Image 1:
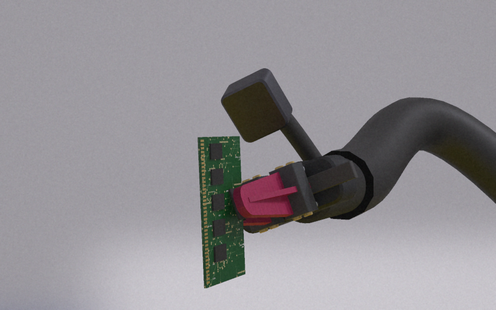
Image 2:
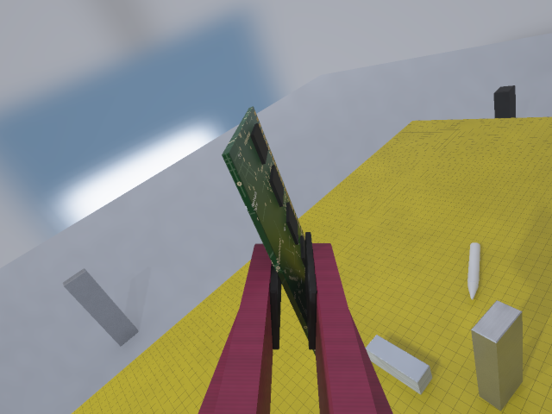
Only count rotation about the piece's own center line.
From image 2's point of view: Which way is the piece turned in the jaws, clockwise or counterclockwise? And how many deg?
counterclockwise, 19°
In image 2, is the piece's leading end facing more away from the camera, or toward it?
away
